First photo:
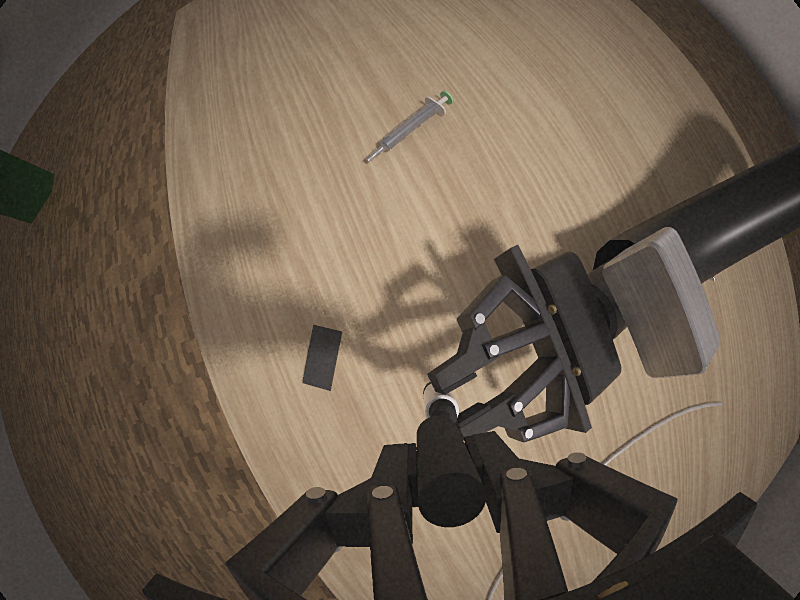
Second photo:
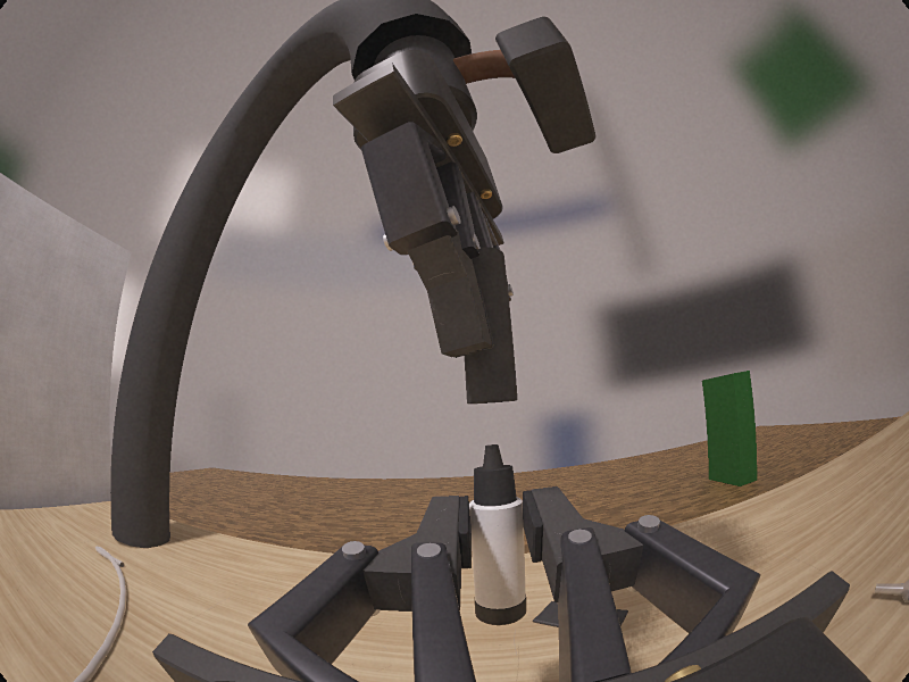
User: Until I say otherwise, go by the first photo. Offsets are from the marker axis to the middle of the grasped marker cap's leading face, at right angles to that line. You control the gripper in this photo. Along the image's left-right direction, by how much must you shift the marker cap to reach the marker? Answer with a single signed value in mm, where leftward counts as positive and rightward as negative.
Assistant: -3.8 mm

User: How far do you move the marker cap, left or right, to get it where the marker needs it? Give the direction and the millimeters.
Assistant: 3.8 mm right

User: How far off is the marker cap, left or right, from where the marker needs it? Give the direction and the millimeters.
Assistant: 3.8 mm left
